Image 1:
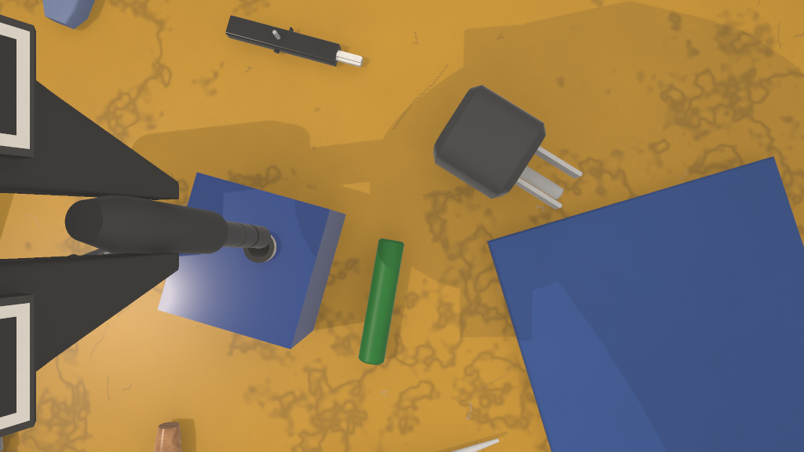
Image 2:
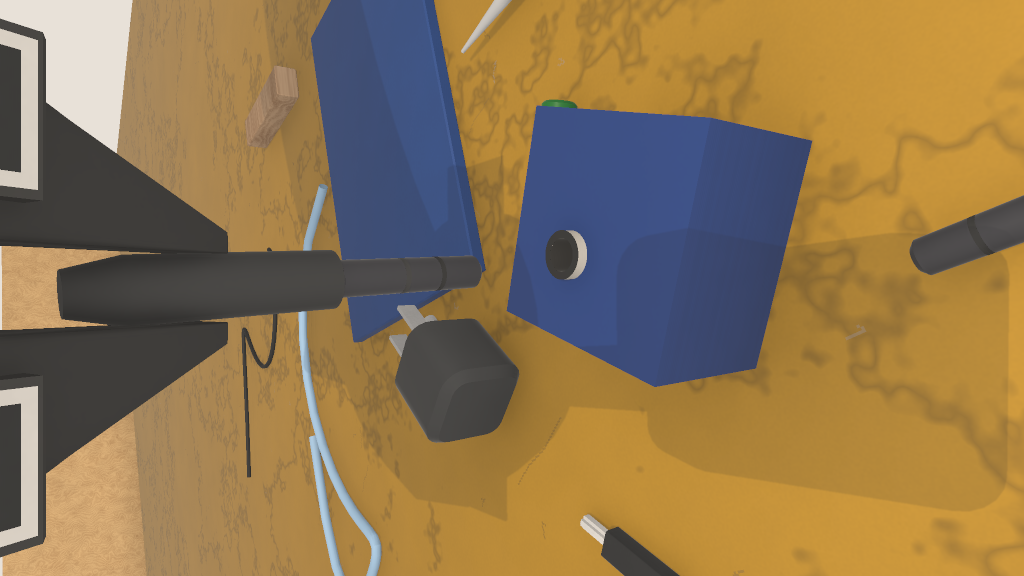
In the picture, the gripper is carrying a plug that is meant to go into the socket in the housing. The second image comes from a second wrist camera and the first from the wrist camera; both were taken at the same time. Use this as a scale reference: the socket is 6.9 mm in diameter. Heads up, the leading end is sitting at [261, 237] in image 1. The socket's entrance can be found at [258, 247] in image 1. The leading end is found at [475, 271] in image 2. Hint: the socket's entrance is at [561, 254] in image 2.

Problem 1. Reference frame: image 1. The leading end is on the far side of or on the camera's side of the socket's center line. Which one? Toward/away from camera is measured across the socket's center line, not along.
Camera's side
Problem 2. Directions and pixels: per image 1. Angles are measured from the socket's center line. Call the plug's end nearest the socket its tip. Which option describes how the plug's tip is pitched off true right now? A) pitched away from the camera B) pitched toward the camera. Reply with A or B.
B
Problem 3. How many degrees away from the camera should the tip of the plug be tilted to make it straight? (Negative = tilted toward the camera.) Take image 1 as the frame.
4°
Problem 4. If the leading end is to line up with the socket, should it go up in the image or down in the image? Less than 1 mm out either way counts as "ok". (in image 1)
Down
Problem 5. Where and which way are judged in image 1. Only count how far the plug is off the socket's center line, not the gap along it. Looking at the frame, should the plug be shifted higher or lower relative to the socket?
Lower
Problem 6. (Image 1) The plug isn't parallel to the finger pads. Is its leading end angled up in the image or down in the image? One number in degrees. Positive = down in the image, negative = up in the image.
4
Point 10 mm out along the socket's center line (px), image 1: [247, 247]
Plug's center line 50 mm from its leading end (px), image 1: [152, 227]
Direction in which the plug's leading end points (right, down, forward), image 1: [0.12, 0.06, 0.99]
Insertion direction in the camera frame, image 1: [0.05, 0.03, 1.00]
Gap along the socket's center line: 0.0169 m
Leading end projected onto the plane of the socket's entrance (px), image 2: [541, 270]
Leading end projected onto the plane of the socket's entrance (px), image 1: [279, 237]
